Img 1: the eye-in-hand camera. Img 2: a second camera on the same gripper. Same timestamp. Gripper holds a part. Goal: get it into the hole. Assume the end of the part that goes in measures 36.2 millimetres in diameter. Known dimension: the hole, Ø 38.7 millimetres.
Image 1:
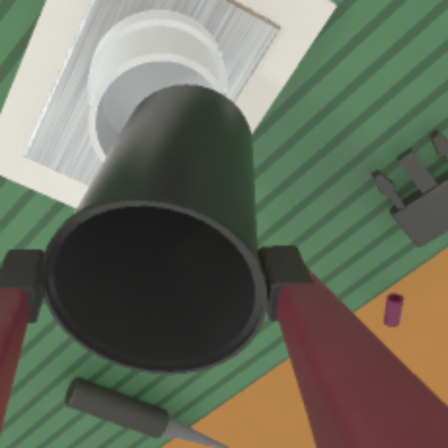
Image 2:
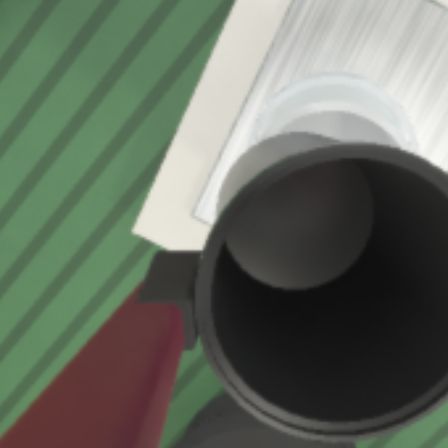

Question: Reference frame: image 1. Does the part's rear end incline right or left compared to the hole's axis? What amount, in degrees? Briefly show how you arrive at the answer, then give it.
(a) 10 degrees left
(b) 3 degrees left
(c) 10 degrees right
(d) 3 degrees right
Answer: Tip at (187, 145)
50 mm back along its center line: (160, 253)
If it were straight, that would be at (200, 243)
The difference has a component of 39.9 px left
At about 4.46 px/mm, that's 39.9 / 4.46 = 8.9 mm
Its rear end leans asin(8.9 / 50) = 10° that way, so its tip points right
Answer: a
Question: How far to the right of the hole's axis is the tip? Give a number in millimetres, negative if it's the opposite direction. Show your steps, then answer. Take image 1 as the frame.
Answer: Tip at (187, 145), hole at (159, 125)
Gap along the axis ≈ 16.0 mm
Pushed straight in, it lands at (184, 122)
Its miss has a component of 25.3 px right
Scale that way ≈ 3.33 px/mm
Offset = 25.3 / 3.33 = 7.6 mm
Answer: 7.6
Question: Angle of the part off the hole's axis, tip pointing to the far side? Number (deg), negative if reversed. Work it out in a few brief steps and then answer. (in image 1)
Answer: Tip at (187, 145)
50 mm back along its center line: (160, 253)
If it were straight, that would be at (200, 243)
The difference has a component of 9.1 px to the far side
At about 3.69 px/mm, that's 9.1 / 3.69 = 2.5 mm
Its rear end leans asin(2.5 / 50) = 3° that way, so its tip points to the near side
Answer: -3
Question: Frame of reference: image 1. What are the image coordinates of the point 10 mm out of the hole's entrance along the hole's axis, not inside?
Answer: (159, 139)
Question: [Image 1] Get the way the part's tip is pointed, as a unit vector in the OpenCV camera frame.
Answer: [0.20, -0.65, 0.73]
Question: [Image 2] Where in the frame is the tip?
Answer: (297, 214)
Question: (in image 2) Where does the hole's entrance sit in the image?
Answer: (331, 192)
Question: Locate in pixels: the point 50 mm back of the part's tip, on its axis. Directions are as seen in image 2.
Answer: (335, 274)
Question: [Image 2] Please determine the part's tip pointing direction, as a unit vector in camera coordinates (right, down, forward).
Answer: [-0.14, -0.30, 0.94]
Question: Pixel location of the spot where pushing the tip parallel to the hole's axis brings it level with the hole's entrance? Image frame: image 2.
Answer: (300, 195)
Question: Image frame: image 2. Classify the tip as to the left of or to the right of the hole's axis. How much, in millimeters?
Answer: Left, 7.6 mm
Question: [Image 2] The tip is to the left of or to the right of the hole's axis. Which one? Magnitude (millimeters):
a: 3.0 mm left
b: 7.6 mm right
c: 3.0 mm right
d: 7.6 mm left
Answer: d
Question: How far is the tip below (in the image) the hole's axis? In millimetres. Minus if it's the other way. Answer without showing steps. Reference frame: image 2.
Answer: 0.9
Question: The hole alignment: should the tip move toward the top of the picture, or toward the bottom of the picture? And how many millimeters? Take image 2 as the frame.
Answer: Up, 0.9 mm
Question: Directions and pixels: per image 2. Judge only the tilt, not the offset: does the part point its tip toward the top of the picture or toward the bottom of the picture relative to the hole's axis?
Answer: Down
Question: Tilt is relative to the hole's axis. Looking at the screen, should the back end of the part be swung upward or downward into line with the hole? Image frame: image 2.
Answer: downward
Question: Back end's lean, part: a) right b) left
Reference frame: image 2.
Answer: a
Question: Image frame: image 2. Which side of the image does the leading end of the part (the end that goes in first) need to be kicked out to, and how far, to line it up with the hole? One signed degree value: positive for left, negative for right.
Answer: -10°
